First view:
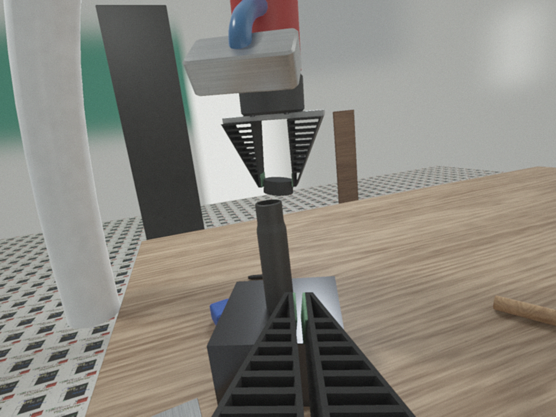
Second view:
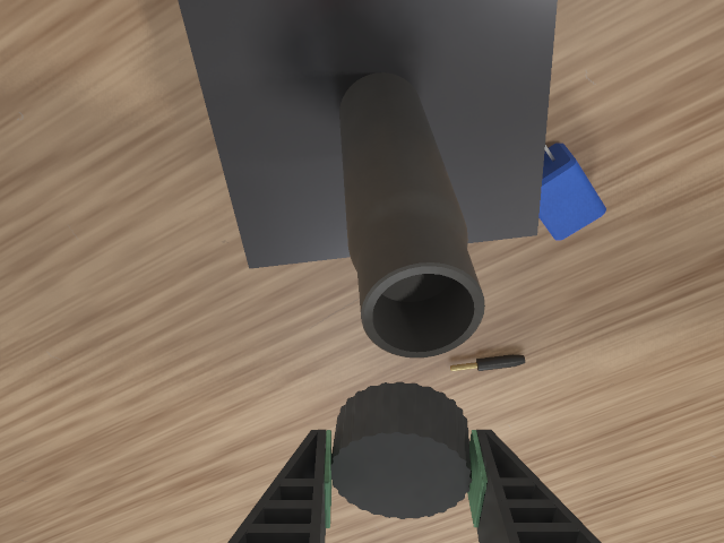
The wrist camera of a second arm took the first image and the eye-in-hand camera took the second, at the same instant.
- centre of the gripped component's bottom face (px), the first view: [278, 192]
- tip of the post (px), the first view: [268, 202]
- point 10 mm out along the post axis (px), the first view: [267, 192]
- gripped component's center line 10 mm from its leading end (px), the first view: [278, 183]
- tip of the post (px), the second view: [423, 314]
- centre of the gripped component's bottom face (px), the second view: [402, 427]
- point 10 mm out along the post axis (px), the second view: [430, 346]
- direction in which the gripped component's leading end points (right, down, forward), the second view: [0.09, -0.59, 0.80]
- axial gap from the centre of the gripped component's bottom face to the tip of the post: 2.5 mm
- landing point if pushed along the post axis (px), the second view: [400, 419]
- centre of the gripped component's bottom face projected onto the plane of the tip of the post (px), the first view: [278, 194]
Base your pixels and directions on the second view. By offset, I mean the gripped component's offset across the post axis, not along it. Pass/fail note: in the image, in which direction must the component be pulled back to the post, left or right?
Right
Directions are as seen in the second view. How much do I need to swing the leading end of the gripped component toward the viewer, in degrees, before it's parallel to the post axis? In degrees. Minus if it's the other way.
1.5
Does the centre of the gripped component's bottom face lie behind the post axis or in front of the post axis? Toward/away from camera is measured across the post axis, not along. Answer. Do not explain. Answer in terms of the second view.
behind
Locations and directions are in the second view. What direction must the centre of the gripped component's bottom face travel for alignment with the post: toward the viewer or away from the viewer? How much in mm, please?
toward, 33.4 mm
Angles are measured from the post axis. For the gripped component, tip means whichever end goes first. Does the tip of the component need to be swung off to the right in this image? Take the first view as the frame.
Yes.
